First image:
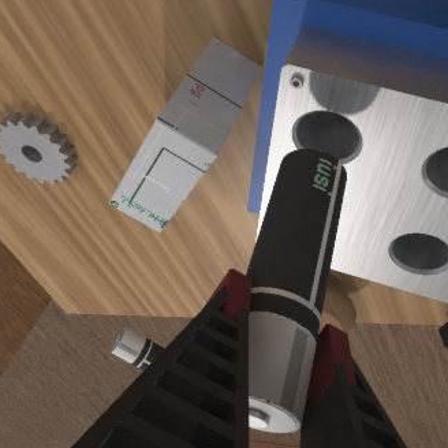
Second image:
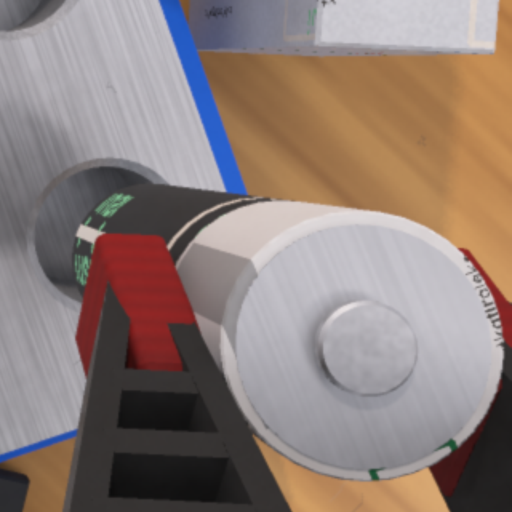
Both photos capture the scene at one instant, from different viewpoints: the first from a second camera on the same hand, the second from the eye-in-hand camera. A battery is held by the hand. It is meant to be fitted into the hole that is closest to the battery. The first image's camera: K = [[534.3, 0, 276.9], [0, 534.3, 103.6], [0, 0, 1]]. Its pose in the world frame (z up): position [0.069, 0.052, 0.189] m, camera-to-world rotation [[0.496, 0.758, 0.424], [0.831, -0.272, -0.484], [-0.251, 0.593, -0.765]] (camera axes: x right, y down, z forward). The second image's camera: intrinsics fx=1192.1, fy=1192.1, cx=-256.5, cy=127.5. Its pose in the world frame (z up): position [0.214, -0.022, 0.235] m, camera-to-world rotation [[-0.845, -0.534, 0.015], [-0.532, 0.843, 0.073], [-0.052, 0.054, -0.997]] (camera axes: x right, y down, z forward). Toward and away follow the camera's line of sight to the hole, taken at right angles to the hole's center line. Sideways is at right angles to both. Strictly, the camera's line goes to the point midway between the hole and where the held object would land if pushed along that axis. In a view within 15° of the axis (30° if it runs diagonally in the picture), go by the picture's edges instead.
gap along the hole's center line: 17 mm
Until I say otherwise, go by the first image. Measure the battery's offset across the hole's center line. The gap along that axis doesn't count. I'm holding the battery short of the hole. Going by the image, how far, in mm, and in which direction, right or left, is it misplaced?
1 mm, left
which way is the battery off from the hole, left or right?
left
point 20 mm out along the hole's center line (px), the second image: (146,260)
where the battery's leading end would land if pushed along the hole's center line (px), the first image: (323,136)
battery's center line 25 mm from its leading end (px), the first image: (296,239)
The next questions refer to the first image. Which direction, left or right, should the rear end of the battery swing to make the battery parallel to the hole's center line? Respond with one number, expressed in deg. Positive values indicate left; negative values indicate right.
1.7
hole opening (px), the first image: (326,139)
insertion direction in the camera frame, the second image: [0.05, -0.05, 1.00]
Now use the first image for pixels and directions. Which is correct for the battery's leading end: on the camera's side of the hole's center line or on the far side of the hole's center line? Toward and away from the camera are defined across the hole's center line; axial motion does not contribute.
camera's side
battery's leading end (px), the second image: (150,260)
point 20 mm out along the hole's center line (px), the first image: (314,181)
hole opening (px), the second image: (108,238)
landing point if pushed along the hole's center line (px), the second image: (117,241)
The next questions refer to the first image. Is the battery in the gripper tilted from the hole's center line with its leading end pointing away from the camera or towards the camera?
towards
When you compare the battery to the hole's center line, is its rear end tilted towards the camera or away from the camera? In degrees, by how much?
4.7° away
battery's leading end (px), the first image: (313,171)
